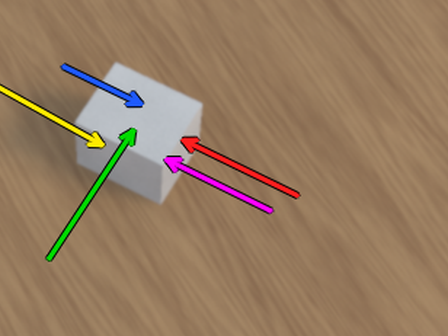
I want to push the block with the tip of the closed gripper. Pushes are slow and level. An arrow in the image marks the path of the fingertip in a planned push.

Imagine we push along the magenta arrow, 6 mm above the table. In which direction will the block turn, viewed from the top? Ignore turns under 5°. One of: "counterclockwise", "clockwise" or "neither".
neither
